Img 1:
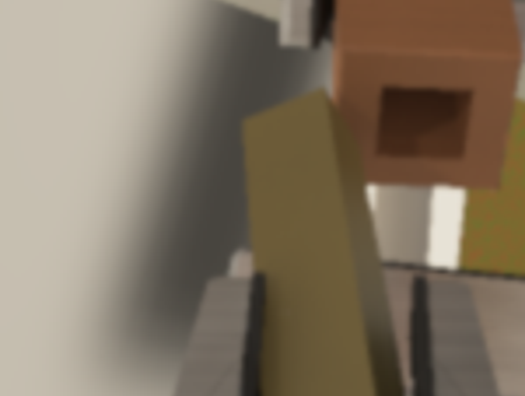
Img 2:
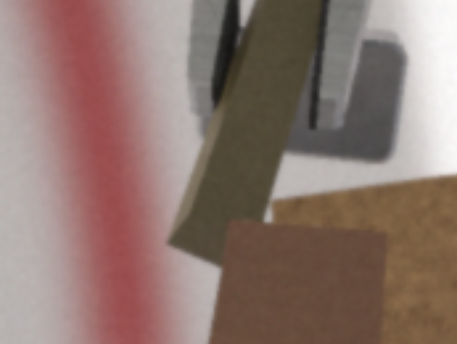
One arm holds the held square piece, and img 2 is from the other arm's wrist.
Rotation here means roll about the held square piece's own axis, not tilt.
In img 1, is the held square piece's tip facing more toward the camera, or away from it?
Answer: away
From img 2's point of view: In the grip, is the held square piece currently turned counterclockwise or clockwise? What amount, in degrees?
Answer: clockwise, 24.3°
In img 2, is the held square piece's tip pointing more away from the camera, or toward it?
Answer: toward
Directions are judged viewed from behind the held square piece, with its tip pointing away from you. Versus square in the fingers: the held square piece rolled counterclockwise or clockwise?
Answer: counterclockwise
